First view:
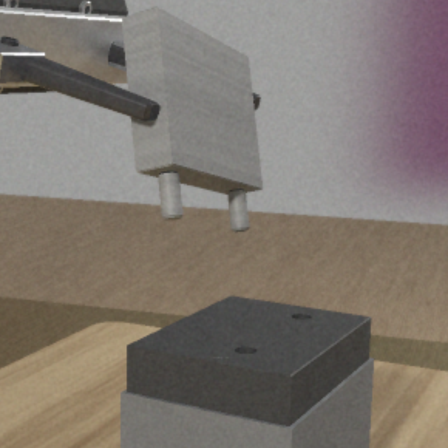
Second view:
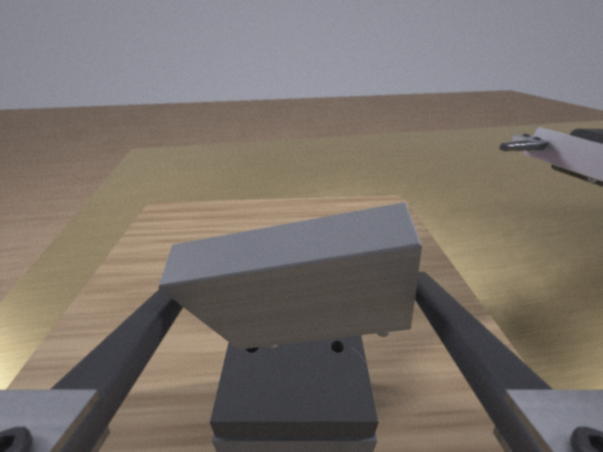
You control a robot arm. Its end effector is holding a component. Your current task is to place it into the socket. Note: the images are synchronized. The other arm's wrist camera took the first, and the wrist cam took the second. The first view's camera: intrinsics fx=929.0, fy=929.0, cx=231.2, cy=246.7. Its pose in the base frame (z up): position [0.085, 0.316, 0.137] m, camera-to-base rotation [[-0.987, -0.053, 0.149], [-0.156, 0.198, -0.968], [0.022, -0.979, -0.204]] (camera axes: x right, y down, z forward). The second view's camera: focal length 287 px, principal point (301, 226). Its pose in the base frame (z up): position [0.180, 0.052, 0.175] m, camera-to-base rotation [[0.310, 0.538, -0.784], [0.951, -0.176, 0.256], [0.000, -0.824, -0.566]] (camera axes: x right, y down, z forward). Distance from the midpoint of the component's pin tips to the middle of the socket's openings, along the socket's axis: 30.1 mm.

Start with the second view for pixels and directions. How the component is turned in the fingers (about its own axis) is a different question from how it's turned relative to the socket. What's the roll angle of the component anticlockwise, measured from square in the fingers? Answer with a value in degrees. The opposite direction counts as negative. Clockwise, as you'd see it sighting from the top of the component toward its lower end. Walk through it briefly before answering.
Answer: Across its lower end, its midline runs from (265, 342) to (390, 328)
Square in the fingers, that would run from (265, 340) to (391, 330)
So it's rolled about 2° anticlockwise
=> 2

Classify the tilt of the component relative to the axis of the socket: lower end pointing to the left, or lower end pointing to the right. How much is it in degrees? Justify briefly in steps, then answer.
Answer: Lower end at (325, 335)
50 mm back along its center line: (283, 250)
If it were straight, that would be at (336, 204)
The difference has a component of 51.9 px to the left
At about 4.65 px/mm, that's 51.9 / 4.65 = 11.2 mm
Its top leans asin(11.2 / 50) = 13° that way, so its lower end points to the right
=> 13° right

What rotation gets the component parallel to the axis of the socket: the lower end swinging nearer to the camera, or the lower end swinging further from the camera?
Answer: nearer

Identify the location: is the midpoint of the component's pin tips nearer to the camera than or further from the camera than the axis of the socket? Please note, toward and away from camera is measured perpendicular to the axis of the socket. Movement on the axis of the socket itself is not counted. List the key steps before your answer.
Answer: The second view: lower end at (325, 335), socket at (294, 346)
The first view: lower end at (208, 225), socket at (275, 332)
Let g be the gap along the axis, d the offset away from the second view's camera, and s the offset to the right in the second view
s ≈ 11.5 mm
In the second view it looks 3.0 mm out along the axis: 0.54 g + 0.84 d - 0.07 s = 3.0
In the first view it looks 27.7 mm out along the axis: 0.96 g - 0.13 d - 0.26 s = 27.7
Solving: g = 30.0 mm, d = -14.7 mm
=> nearer

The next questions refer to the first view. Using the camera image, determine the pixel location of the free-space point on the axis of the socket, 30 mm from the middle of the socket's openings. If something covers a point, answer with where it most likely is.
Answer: (278, 225)

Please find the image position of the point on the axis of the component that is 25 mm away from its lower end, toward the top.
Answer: (199, 134)

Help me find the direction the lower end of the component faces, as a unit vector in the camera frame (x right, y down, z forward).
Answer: [0.10, 0.99, -0.13]

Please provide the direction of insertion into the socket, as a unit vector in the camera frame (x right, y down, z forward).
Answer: [-0.02, 0.98, 0.20]

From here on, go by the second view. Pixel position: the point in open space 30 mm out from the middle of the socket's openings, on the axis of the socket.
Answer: (293, 299)

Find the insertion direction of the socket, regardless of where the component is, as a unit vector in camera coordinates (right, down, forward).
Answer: [0.00, 0.82, 0.57]

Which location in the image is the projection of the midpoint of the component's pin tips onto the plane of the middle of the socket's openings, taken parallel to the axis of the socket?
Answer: (322, 382)

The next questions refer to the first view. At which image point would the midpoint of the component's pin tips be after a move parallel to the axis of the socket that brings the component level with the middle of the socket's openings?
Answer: (207, 333)

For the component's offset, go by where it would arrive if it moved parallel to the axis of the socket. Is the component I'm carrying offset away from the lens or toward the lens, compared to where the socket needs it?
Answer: It's offset toward the lens.

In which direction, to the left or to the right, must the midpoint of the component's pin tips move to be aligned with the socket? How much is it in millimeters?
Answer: 18.7 mm right
